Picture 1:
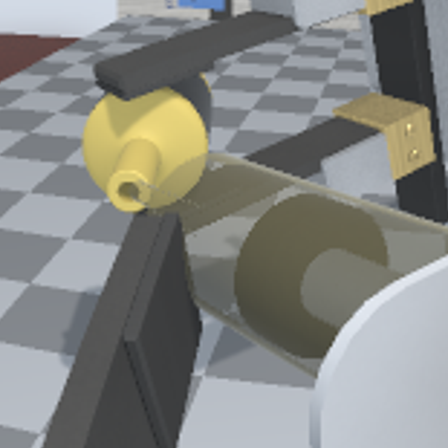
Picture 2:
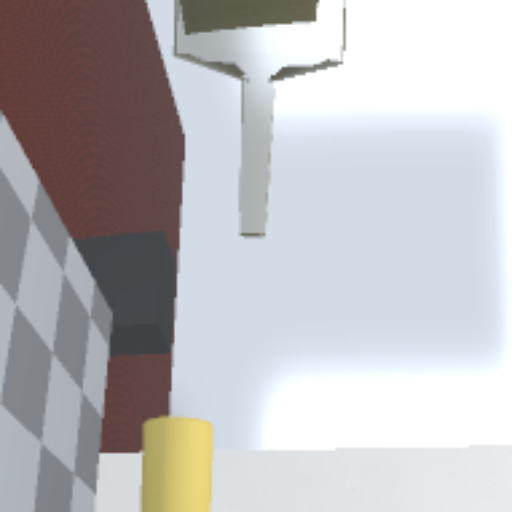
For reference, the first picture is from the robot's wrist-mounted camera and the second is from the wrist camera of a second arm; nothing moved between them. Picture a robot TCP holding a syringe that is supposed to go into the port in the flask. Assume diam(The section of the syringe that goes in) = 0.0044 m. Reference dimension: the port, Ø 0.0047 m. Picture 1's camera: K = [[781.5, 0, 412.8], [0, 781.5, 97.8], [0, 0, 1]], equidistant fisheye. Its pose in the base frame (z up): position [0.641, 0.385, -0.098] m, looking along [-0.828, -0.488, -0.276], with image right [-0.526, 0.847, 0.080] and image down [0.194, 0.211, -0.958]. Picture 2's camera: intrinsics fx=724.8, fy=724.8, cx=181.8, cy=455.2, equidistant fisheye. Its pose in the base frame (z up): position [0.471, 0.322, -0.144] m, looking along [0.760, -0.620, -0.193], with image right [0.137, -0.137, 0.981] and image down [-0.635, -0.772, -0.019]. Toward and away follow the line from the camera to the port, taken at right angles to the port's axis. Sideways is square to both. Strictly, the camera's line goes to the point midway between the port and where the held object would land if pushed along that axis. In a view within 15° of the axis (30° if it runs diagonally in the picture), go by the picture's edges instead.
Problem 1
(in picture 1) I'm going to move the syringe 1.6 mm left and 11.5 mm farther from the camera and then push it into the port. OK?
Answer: Not yet. Tilt the syringe's back end 29° left and 19° farther from the camera, pivoting on its tip. Then make that move, and guide it straight in.
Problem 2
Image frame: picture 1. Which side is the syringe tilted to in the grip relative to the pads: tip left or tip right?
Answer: Left
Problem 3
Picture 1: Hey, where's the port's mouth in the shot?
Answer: (128, 192)
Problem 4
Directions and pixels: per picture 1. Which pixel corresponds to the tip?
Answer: (138, 190)
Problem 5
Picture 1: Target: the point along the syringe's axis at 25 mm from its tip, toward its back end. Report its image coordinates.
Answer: (213, 228)
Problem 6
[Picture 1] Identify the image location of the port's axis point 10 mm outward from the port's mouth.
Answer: (122, 210)
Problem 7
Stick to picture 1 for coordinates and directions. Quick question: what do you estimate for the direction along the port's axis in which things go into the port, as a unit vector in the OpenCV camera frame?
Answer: [-0.21, -0.25, 0.94]
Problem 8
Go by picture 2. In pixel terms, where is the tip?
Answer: (252, 235)
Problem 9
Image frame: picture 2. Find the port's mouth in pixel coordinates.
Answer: (178, 422)
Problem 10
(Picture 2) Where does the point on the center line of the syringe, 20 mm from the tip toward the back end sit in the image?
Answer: (258, 88)
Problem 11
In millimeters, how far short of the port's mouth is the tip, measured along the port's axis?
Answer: 24.9 mm
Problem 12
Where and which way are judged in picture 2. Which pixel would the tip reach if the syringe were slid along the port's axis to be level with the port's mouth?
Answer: (249, 415)
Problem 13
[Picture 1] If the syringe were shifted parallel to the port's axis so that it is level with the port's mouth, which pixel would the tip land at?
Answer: (152, 145)
